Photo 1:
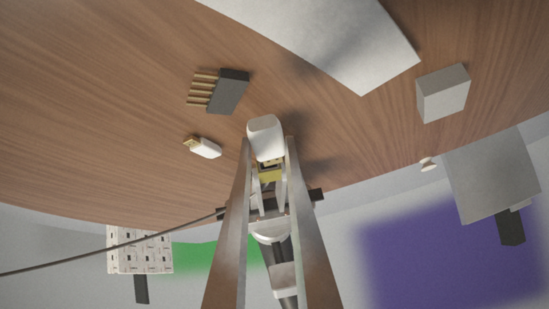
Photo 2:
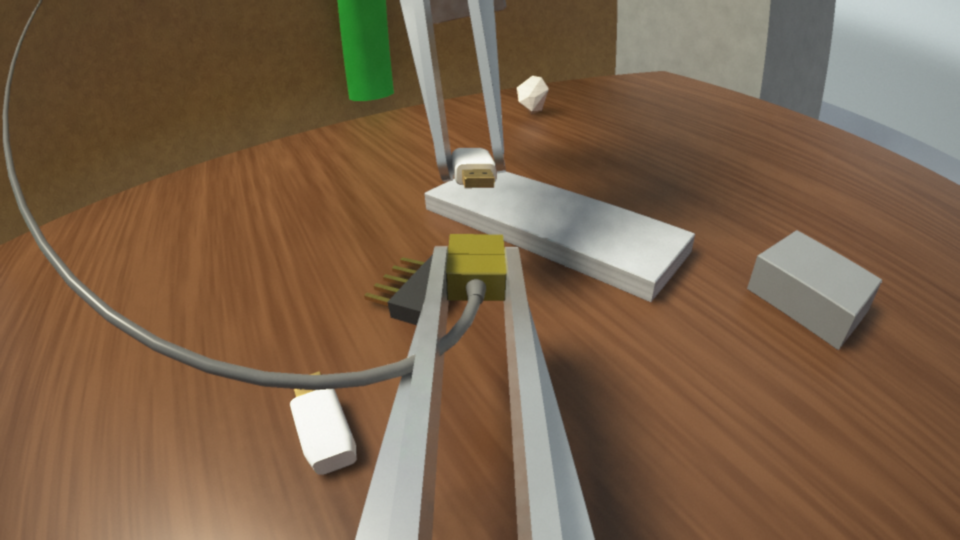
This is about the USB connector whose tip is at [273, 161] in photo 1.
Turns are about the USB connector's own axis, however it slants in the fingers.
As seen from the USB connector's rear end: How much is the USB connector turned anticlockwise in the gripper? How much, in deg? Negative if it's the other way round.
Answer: 11
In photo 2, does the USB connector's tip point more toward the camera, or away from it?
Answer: Toward
